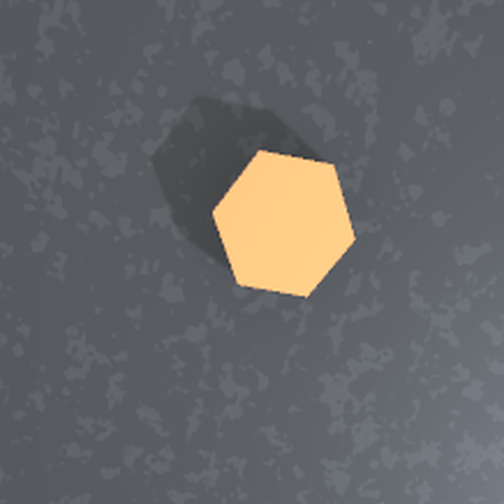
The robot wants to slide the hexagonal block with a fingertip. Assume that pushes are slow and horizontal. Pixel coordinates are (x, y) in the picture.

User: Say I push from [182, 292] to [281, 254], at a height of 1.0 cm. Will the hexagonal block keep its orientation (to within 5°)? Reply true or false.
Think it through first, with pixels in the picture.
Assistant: In the picture, it goes mostly right.
The center of mass is at [282, 224].
The push's line passes below the center of mass.
Pushing right, below the center of mass, turns it counterclockwise.
Answer: false
